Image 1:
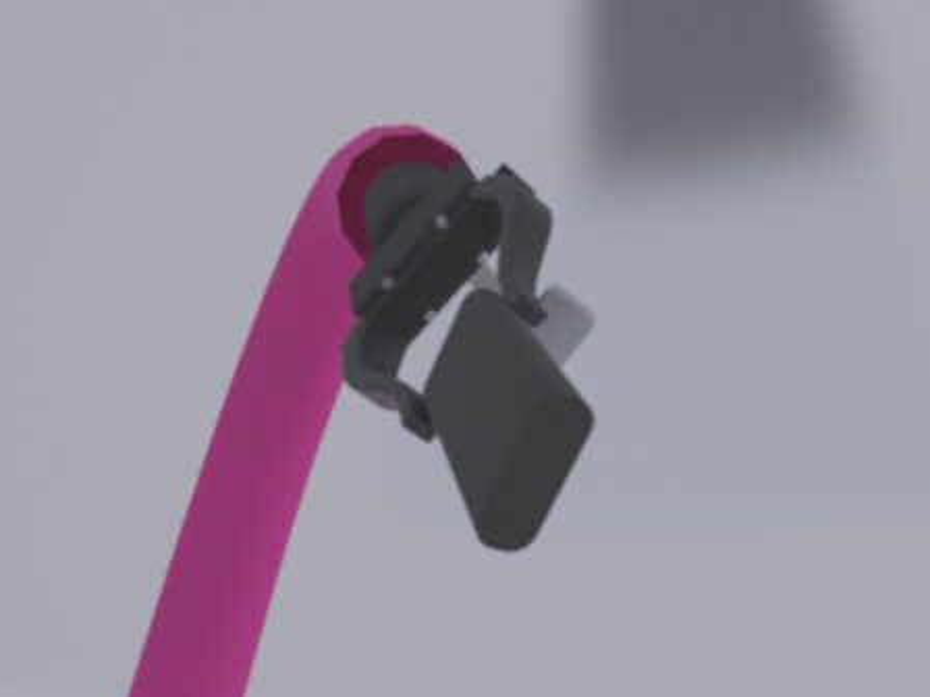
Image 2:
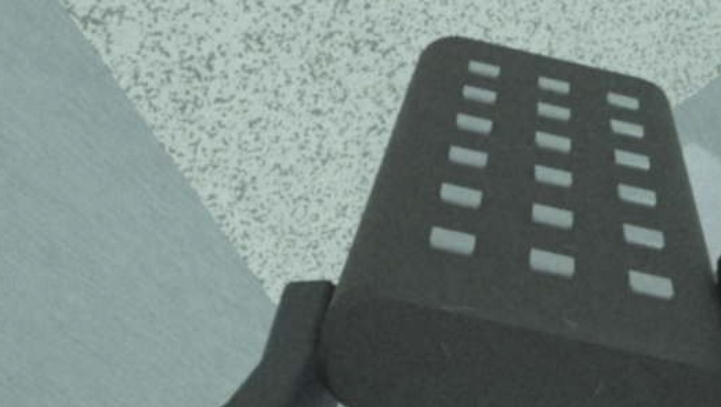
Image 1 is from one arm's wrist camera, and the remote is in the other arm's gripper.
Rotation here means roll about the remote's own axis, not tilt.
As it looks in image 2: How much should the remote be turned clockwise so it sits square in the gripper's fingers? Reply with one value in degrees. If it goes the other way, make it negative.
-17
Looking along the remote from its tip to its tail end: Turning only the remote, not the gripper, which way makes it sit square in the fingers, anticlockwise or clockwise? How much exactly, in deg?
clockwise, 17°
